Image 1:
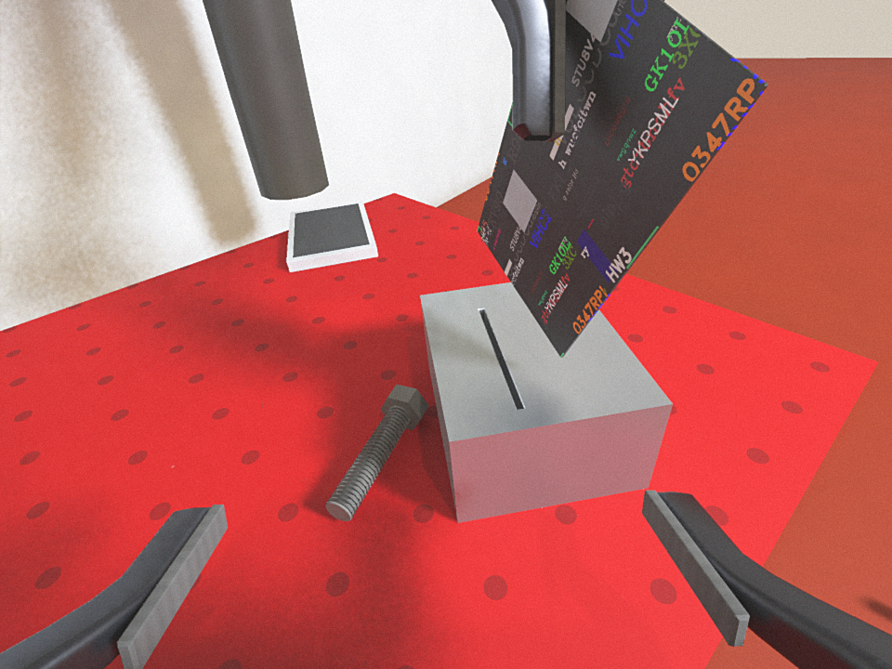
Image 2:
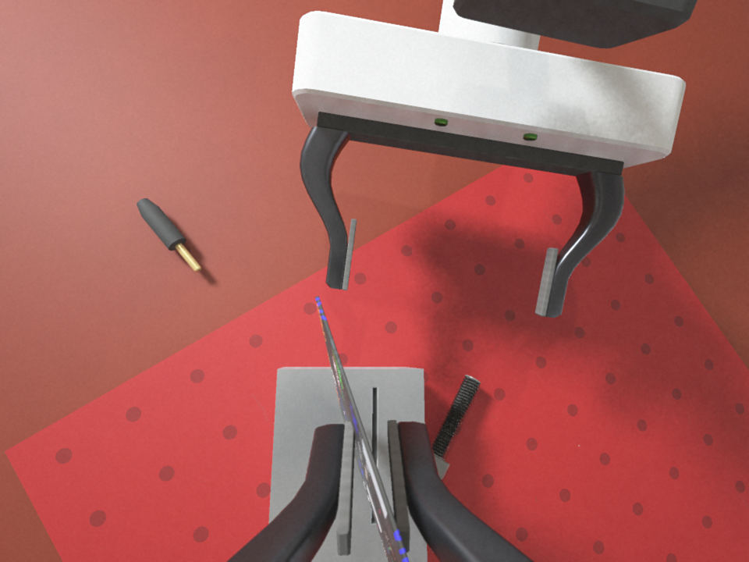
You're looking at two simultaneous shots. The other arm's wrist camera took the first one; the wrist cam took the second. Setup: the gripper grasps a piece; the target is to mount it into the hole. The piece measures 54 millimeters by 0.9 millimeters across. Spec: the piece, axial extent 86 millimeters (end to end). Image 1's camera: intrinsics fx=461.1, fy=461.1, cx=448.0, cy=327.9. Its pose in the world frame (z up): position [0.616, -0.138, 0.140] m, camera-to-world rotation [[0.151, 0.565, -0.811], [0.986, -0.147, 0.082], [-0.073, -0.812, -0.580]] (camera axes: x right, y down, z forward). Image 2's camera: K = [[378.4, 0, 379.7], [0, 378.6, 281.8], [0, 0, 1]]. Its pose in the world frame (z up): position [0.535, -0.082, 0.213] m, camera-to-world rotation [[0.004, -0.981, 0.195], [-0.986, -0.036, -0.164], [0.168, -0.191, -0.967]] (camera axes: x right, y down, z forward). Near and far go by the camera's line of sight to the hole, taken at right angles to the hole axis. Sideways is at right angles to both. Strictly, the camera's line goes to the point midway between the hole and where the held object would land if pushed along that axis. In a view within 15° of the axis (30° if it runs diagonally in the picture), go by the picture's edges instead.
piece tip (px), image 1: (516, 289)
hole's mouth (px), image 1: (498, 351)
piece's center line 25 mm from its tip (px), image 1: (540, 237)
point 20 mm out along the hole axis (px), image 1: (497, 302)
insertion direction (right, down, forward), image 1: [0.07, 0.81, 0.58]
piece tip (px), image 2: (363, 479)
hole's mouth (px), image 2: (374, 453)
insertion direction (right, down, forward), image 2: [-0.17, 0.19, 0.97]
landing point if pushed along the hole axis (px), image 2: (357, 464)
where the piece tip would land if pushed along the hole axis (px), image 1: (516, 341)

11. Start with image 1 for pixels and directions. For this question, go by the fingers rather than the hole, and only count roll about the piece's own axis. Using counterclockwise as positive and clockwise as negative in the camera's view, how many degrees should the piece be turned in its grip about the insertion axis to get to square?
-19°

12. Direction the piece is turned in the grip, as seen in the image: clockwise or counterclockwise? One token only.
counterclockwise

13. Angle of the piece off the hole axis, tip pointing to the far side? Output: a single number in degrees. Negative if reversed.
+22

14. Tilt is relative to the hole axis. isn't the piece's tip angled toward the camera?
no

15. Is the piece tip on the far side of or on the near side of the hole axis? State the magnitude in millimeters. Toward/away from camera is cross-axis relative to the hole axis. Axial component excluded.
6 mm to the far side

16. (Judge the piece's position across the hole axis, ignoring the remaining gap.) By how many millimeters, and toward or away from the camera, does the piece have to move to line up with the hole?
6 mm toward the camera.

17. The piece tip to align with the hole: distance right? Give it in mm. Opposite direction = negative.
-6

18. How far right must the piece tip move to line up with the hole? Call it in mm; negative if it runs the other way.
-6

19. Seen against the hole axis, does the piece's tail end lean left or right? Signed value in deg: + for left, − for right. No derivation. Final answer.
-14

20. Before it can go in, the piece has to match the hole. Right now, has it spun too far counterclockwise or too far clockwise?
counterclockwise

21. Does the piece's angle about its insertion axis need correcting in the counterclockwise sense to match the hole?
No.
